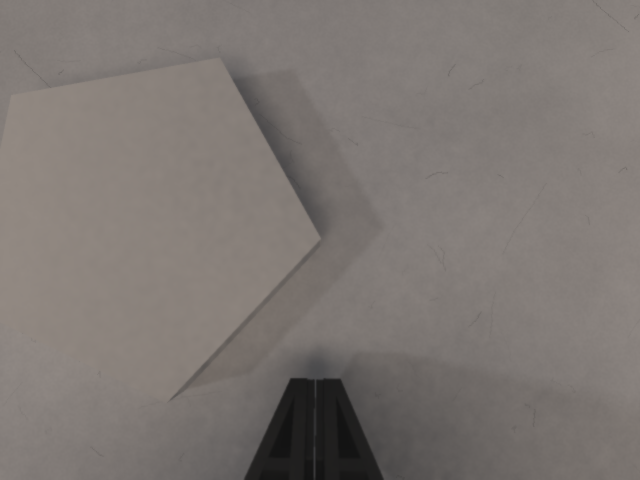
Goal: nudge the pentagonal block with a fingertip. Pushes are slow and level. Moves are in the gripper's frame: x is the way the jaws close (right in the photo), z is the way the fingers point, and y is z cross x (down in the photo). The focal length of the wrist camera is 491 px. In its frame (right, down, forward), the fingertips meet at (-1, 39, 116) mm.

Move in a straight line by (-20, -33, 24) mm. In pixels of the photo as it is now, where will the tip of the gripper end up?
(234, 230)

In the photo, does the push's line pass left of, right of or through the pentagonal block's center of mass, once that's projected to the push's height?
Right of it

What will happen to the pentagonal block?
It slides, and turns counterclockwise by about 20° (seen from above).
